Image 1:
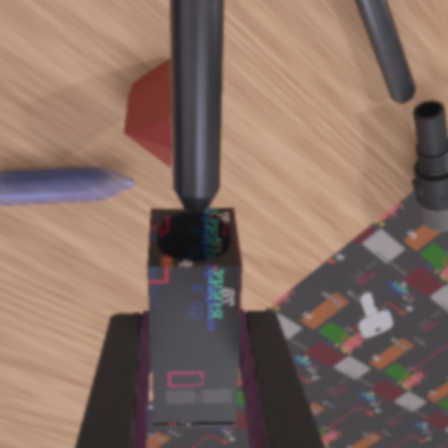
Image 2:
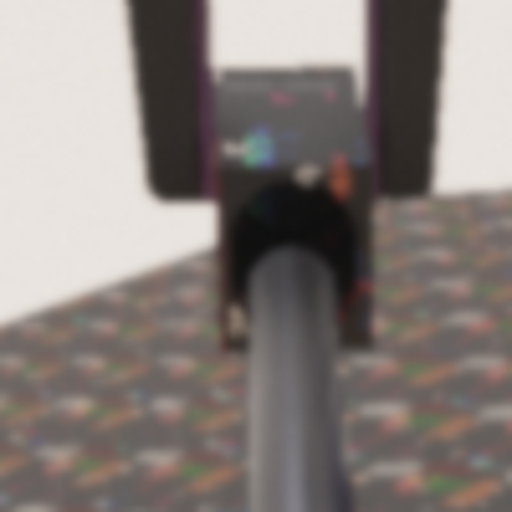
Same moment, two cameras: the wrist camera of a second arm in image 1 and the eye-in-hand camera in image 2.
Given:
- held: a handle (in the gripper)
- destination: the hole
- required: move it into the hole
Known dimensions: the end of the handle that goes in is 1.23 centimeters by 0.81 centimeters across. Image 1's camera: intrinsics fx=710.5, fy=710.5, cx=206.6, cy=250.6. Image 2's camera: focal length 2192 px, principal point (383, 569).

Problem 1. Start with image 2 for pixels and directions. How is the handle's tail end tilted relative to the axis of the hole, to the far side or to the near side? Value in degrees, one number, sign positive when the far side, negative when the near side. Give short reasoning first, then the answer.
Leading end at (291, 293)
30 mm back along its center line: (297, 415)
If it were straight, that would be at (298, 415)
The difference has a component of 0.8 px to the near side
At about 10.46 px/mm, that's 0.8 / 10.46 = 0.1 mm
Its tail end leans asin(0.1 / 30) = 0° that way
Final answer: 0
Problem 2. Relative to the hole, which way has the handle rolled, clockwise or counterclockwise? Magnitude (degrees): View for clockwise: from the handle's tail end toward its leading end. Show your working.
Across its leading end, its midline runs from (267, 294) to (316, 293)
Matched to the hole, that would run from (267, 294) to (316, 293)
So it's rolled about 0°
Final answer: 0°
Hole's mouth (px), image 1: (193, 235)
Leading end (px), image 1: (196, 201)
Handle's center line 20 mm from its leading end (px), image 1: (196, 90)
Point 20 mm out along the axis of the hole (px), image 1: (193, 129)
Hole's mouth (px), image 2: (294, 261)
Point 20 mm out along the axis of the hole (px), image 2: (299, 334)
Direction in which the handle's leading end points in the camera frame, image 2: [-0.05, -0.47, 0.88]
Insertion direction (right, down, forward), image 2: [-0.06, -0.47, 0.88]
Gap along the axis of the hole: 6.3 mm
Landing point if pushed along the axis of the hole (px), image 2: (290, 271)
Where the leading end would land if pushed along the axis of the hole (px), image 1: (196, 231)
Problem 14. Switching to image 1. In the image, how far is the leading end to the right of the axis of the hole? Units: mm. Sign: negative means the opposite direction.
+0.4
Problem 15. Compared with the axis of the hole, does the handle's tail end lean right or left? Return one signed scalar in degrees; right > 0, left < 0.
0
